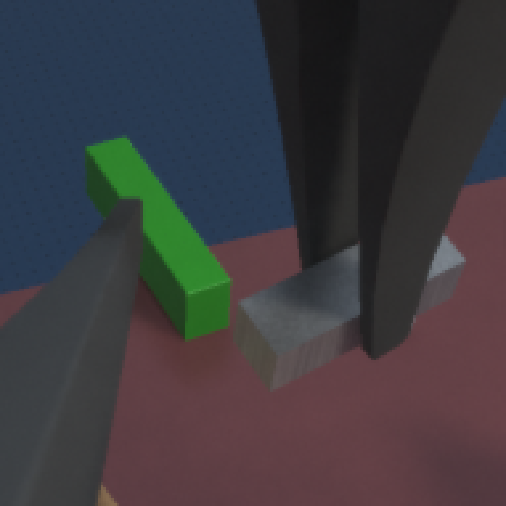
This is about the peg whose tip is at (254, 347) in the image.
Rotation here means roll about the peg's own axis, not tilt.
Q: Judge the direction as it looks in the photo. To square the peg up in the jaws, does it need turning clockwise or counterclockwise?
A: Counterclockwise
